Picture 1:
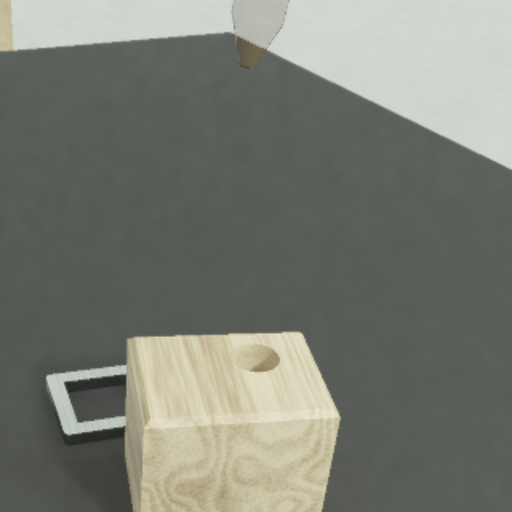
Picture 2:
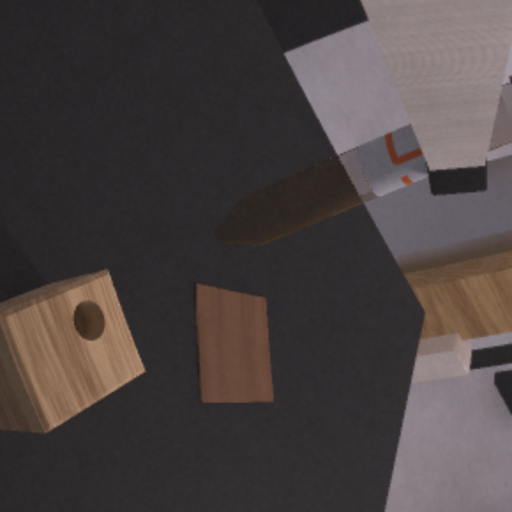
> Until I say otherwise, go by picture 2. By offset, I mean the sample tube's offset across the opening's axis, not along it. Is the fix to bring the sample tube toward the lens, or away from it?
Away from the lens, 9.1 mm.
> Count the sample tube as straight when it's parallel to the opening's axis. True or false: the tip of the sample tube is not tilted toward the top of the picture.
True
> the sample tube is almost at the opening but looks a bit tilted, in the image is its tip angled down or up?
its tip is angled down.
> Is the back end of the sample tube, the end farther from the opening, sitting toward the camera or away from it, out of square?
Away from it
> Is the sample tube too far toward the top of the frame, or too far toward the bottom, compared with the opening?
Too far toward the top
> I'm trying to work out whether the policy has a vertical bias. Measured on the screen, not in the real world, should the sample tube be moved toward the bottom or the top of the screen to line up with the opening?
Bottom
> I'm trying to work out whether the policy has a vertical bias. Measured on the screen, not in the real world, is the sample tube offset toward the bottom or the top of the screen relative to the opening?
Top
